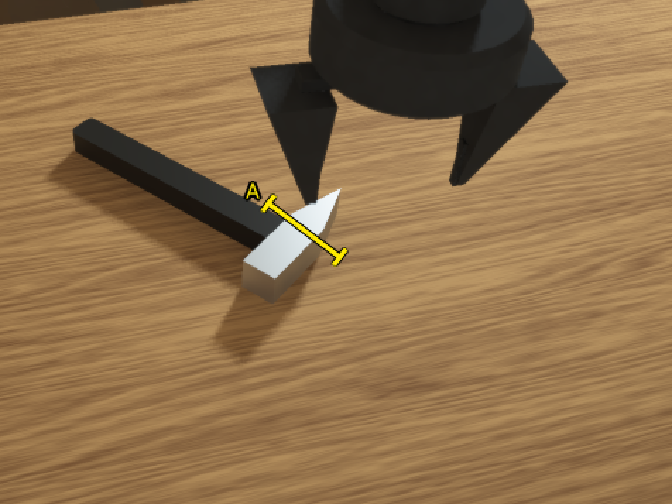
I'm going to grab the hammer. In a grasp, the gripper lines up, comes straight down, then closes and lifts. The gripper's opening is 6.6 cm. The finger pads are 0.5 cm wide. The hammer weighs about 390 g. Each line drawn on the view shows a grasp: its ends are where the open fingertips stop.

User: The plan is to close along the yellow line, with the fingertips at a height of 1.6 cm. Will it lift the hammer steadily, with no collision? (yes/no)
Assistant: yes
